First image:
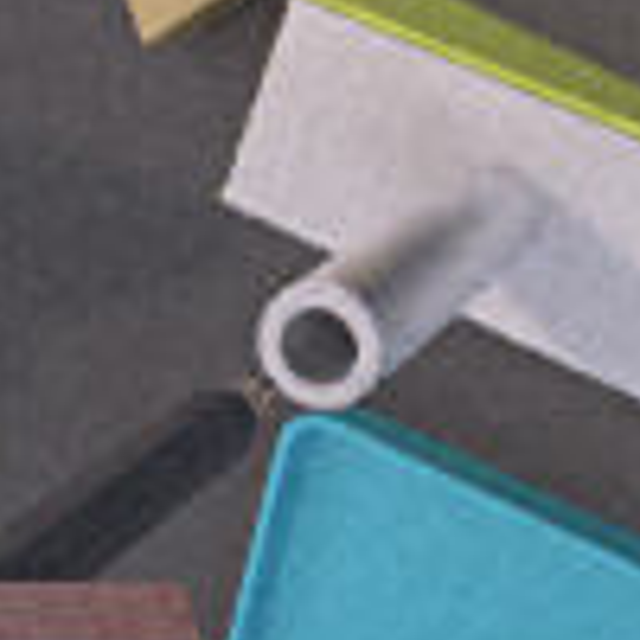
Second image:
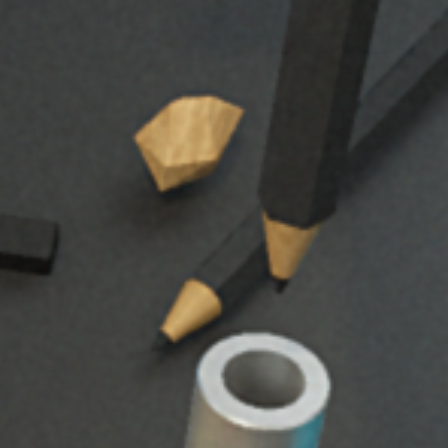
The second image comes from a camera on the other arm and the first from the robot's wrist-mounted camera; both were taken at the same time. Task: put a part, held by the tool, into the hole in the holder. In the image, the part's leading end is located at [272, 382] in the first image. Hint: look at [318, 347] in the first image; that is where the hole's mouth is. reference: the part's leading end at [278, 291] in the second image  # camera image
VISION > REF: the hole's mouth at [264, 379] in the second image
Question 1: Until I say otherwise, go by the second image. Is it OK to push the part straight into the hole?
Yes. It's lined up and straight, so guide it straight in.
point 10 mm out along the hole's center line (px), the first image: [290, 368]
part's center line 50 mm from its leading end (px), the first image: [99, 515]
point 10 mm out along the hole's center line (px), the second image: [273, 328]
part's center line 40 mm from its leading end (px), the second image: [324, 56]
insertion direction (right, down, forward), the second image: [-0.09, 0.61, 0.79]
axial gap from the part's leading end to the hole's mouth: 0.017 m
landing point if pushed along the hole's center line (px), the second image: [262, 378]
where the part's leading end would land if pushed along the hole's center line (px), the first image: [319, 346]
